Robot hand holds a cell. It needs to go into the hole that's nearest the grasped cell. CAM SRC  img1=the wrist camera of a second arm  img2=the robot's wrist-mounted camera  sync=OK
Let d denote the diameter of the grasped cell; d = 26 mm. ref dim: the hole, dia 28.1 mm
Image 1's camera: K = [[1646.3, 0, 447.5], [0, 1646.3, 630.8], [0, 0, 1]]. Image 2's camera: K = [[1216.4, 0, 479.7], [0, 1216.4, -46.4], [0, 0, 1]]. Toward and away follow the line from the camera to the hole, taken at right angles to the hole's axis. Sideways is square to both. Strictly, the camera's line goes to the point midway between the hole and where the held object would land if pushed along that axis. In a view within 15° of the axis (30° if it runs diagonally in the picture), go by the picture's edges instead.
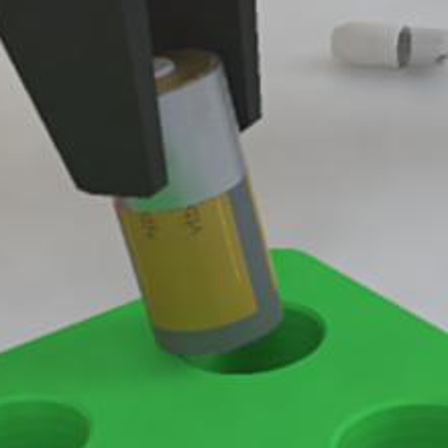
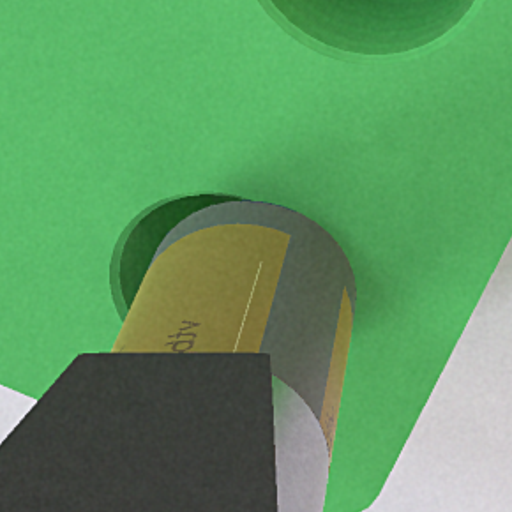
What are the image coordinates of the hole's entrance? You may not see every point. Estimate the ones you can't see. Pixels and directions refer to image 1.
(251,335)
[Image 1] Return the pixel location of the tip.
(219,325)
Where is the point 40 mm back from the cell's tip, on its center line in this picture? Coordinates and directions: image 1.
(164,128)
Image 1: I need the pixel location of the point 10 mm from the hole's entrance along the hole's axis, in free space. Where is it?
(244,290)
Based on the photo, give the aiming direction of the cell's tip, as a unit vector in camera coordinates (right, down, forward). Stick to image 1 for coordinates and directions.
[0.17, 0.79, 0.59]
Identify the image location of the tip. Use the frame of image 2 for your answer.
(253,290)
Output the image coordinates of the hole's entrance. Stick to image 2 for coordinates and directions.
(221,293)
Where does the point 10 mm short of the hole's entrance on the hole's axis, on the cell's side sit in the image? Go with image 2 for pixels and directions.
(195,342)
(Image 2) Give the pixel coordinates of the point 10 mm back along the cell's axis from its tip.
(238,339)
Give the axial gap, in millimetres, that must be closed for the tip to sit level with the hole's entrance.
2.7 mm
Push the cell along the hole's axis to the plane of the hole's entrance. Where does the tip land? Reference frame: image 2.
(259,277)
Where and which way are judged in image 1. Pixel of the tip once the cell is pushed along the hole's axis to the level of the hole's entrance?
(221,337)
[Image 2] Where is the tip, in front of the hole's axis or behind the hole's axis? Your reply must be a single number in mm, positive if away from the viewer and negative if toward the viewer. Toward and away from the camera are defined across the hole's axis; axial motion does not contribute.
-4.9
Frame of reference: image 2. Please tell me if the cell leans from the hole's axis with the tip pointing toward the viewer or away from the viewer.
Away
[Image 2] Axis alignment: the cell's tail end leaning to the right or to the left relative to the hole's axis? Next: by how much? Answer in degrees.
Right, 6 deg
